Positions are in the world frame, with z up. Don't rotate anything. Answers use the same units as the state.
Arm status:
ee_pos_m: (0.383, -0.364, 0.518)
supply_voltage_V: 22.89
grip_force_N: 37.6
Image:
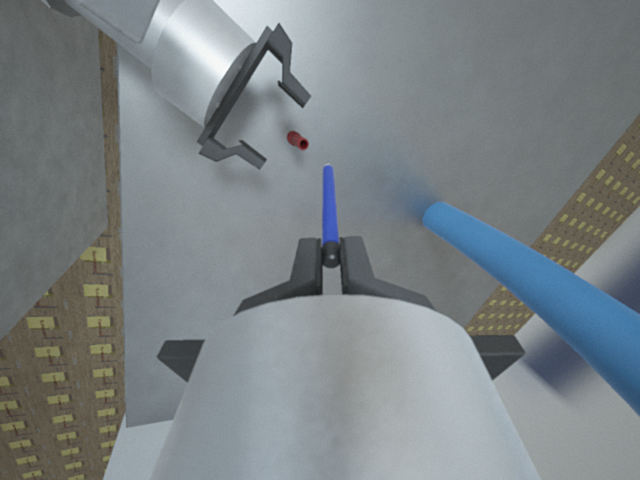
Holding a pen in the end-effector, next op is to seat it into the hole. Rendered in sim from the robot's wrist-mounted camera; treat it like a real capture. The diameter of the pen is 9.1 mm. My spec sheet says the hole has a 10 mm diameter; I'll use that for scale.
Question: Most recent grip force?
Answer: 37.6 N
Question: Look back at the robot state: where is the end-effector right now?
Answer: (0.383, -0.364, 0.518)
